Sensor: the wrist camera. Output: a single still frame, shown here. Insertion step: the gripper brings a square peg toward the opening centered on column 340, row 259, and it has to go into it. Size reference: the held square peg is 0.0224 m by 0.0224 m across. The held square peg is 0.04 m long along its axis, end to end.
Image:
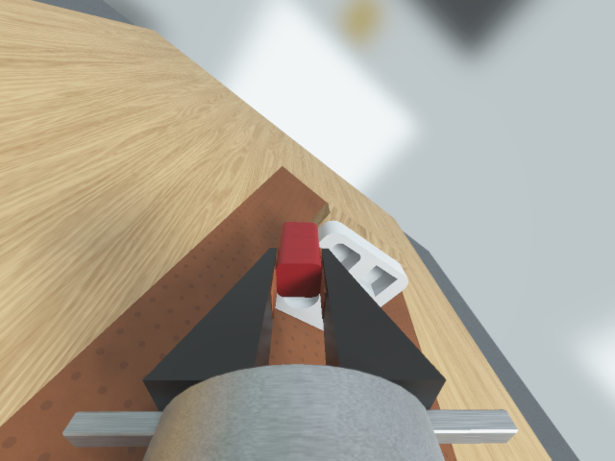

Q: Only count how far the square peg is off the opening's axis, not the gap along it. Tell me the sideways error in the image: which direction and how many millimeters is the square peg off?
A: Left, 24.9 mm
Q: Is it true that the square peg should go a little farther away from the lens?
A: Yes
